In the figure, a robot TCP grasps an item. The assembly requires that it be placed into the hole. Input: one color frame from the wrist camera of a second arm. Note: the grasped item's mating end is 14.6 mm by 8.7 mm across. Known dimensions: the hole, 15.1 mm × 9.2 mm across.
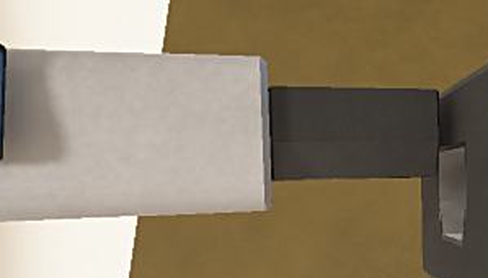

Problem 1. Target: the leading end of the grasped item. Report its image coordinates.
(427, 136)
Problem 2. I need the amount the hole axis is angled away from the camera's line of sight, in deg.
80
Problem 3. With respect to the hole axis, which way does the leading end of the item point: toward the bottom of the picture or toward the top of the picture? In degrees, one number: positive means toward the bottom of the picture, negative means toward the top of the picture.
-1
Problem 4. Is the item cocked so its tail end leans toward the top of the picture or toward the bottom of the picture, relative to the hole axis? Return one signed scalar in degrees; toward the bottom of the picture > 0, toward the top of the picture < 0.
1
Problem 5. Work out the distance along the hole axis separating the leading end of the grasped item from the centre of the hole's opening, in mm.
1.9
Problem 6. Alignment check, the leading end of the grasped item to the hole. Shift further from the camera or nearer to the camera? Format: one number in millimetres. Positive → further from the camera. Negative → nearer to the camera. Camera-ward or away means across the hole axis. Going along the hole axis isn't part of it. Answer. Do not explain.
-3.6
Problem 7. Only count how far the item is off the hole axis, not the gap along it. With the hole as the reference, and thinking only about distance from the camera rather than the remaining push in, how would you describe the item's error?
Further from the camera than the target
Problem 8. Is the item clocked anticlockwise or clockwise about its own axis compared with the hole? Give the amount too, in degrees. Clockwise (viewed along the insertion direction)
0°
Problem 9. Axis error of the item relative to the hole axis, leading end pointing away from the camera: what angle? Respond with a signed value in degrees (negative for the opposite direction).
2
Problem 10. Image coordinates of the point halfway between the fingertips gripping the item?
(40, 139)
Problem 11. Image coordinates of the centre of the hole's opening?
(451, 193)
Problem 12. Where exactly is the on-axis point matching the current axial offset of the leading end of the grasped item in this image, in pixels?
(433, 194)
